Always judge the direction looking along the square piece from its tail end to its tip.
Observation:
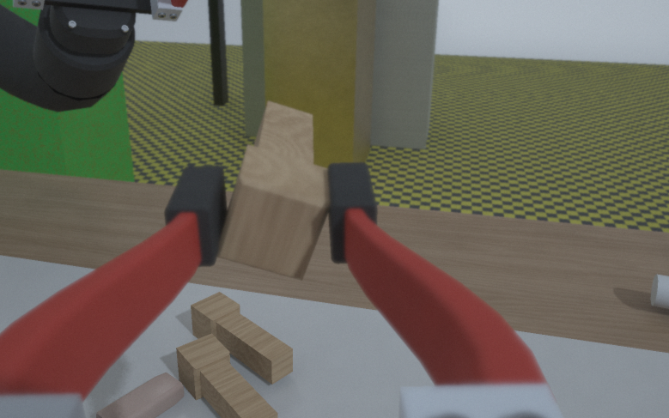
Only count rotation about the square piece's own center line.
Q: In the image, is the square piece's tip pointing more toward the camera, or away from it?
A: away
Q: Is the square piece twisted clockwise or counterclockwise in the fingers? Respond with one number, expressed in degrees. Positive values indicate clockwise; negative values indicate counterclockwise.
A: 20
